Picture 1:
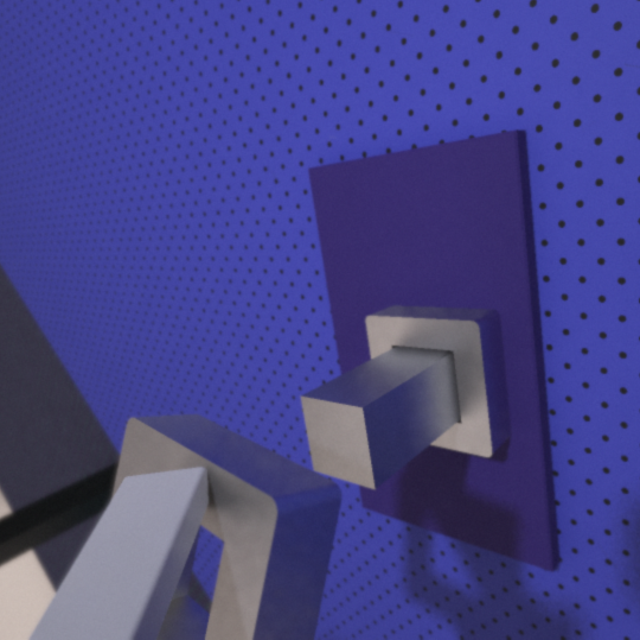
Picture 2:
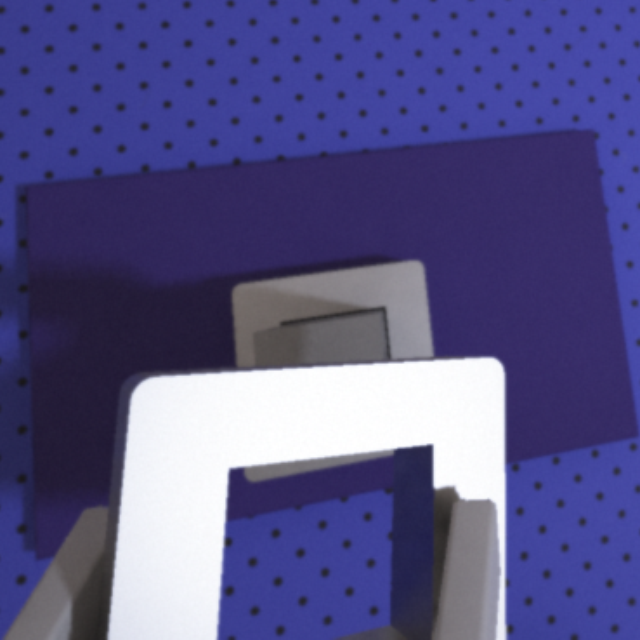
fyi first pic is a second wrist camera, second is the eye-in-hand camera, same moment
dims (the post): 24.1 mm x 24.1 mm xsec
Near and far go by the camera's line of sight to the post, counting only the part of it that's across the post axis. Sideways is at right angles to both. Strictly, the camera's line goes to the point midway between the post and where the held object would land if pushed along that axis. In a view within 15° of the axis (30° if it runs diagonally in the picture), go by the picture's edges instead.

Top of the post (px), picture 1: (336, 441)
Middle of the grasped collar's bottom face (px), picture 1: (236, 561)
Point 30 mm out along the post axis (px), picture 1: (251, 497)
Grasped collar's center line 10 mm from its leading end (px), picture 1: (190, 575)
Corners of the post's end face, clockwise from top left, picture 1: (300, 396), (362, 407), (375, 489), (313, 470)
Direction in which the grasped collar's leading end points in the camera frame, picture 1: [0.58, 0.13, 0.80]
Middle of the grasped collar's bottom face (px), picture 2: (301, 542)
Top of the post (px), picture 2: (322, 385)
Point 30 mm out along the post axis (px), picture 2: (306, 405)
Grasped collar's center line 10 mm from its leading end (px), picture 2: (322, 558)
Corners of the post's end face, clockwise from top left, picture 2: (252, 332), (379, 313), (391, 436), (262, 461)
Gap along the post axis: 46.3 mm
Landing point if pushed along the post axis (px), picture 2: (328, 470)
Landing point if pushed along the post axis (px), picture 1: (380, 453)
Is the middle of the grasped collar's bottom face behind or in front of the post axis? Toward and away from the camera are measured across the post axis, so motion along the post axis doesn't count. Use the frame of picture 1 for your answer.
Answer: In front
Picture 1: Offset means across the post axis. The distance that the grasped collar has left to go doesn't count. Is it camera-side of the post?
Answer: Yes.
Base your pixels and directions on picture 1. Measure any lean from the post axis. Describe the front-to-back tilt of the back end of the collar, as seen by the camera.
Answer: Leaning toward the camera
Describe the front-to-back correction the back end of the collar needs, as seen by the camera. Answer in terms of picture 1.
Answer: Leaning away from the camera
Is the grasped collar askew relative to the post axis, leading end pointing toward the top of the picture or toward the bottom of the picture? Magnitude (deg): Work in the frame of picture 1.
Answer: Down, 17°
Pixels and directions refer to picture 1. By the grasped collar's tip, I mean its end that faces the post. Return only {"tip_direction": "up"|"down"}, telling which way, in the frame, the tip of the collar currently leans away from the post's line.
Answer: {"tip_direction": "down"}
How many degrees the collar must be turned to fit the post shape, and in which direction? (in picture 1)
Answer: 8° counterclockwise
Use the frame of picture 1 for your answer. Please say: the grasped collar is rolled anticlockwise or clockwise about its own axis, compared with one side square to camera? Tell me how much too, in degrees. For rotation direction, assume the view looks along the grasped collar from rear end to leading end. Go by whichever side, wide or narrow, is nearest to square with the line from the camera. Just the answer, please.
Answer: Clockwise, 35°
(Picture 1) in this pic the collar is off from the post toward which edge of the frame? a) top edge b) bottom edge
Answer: b
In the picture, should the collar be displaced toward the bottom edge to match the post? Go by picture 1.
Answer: No
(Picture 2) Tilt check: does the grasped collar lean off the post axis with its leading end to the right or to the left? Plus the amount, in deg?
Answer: Left, 21°
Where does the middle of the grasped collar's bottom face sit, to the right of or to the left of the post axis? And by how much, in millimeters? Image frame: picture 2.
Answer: Right, 2.1 mm
